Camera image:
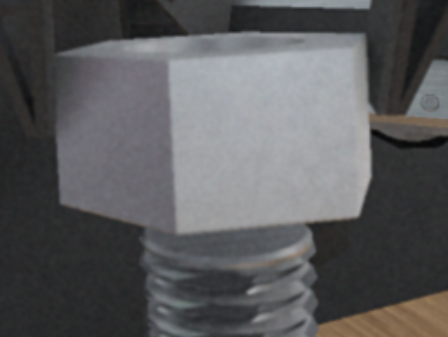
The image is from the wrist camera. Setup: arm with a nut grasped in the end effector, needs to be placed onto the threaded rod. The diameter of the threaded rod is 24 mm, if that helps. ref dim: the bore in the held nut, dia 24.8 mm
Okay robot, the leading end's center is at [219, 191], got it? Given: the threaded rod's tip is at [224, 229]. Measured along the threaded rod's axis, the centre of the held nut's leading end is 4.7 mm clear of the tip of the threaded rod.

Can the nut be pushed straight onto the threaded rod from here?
No. Swing the nut's back end 3° nearer to the camera, pivoting on its leading end. Move the nut 0.5 mm to the right and 2.1 mm nearer to the camera. Then guide it straight on.
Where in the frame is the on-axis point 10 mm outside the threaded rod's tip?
[221, 157]
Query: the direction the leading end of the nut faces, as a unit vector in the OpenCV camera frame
[0.06, 1.00, 0.06]
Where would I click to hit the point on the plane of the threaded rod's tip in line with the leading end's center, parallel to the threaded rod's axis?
[220, 224]
